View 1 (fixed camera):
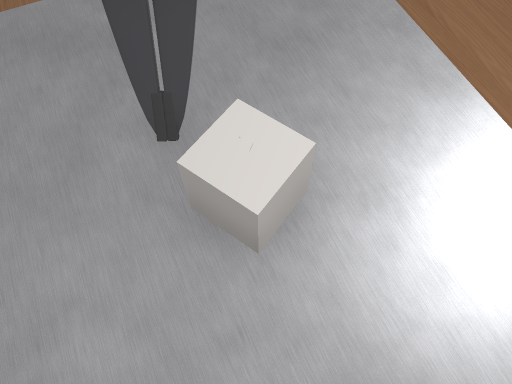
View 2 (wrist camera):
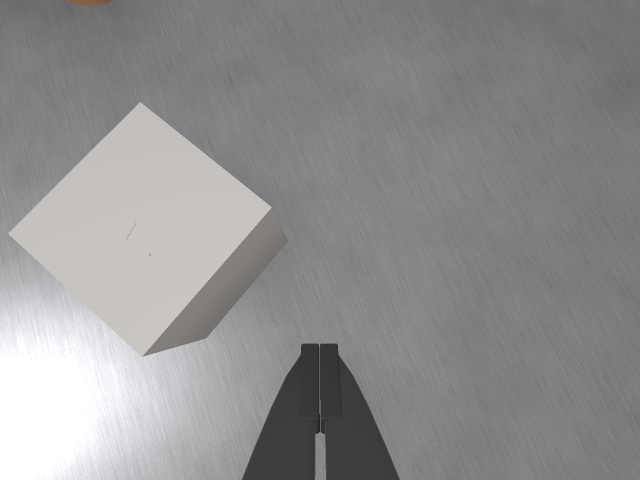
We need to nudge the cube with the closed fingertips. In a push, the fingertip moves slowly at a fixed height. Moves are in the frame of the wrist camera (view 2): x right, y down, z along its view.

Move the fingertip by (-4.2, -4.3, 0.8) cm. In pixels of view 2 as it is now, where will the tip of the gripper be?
(215, 237)

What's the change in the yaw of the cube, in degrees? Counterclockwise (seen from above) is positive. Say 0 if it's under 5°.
12

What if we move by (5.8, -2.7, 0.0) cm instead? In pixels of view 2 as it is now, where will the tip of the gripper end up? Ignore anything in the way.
(472, 279)

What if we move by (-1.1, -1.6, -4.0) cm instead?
(278, 338)

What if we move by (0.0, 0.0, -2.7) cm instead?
(319, 379)
